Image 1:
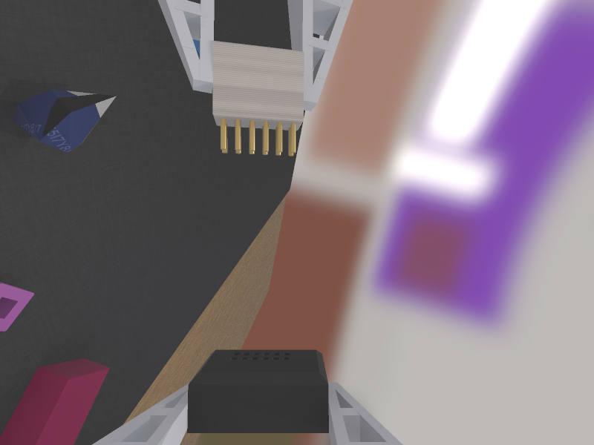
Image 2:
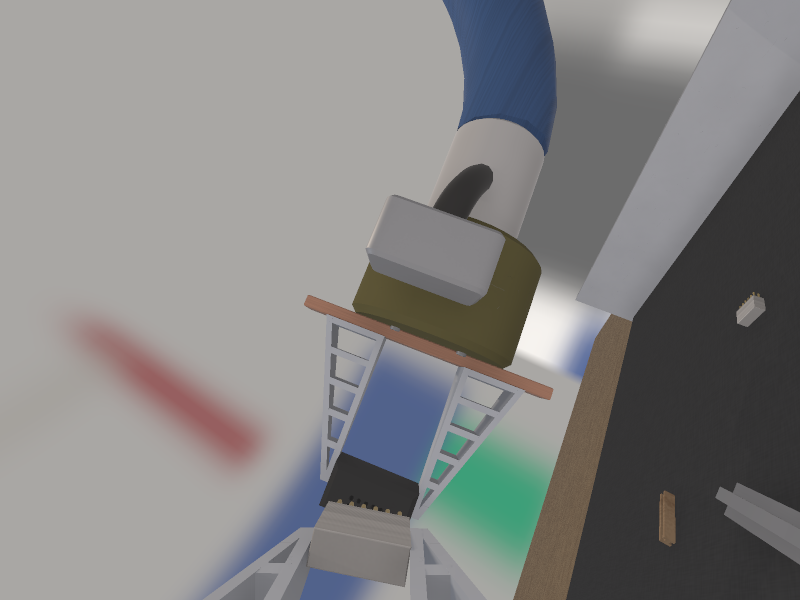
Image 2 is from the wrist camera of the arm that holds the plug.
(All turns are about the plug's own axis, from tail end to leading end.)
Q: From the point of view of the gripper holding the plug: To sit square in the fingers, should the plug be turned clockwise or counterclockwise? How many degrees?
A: counterclockwise, 10.5°

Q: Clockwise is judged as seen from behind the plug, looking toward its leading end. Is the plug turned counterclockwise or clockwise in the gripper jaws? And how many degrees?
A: clockwise, 10.5°

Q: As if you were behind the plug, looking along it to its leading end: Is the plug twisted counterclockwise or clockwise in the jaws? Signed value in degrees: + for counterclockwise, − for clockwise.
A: -10.5

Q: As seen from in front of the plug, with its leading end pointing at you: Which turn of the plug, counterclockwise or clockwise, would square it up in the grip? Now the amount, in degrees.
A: clockwise, 10.5°
